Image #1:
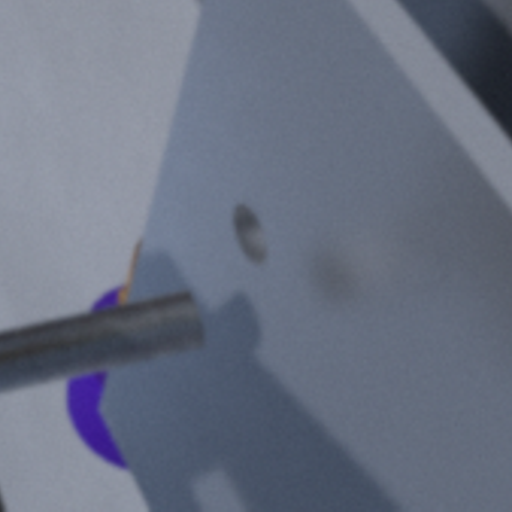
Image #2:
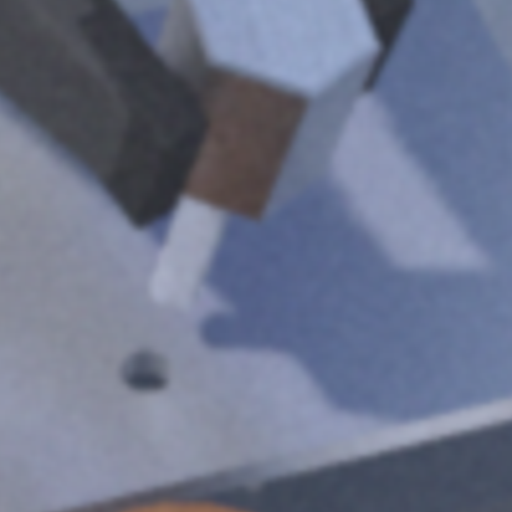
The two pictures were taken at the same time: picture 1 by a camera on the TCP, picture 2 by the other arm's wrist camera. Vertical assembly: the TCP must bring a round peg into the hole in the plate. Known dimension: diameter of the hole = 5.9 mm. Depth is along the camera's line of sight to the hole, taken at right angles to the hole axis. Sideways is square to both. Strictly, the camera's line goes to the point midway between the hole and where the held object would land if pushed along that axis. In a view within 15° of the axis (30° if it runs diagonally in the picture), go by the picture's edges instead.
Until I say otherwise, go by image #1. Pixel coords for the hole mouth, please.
(249, 234)
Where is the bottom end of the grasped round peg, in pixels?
(194, 318)
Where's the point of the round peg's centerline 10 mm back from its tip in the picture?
(93, 341)
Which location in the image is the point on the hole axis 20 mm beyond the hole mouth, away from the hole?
(63, 288)
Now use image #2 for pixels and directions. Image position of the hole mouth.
(147, 371)
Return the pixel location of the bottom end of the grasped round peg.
(174, 290)
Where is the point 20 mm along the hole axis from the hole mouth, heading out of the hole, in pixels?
(153, 251)
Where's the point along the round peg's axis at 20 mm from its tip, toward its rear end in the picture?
(216, 180)
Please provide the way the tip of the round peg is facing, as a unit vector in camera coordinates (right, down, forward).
[-0.21, 0.44, 0.87]
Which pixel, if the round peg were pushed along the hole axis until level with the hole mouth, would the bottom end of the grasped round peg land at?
(171, 334)
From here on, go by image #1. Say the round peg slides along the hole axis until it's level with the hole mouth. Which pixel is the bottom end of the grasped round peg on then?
(263, 297)
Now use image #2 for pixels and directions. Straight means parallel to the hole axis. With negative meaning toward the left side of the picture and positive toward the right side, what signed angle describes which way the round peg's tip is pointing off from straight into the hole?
-10°
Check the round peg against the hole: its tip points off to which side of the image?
Left
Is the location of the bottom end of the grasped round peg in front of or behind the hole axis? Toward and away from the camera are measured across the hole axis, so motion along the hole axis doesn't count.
behind
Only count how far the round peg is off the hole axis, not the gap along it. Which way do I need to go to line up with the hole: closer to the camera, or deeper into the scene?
Closer to the camera.
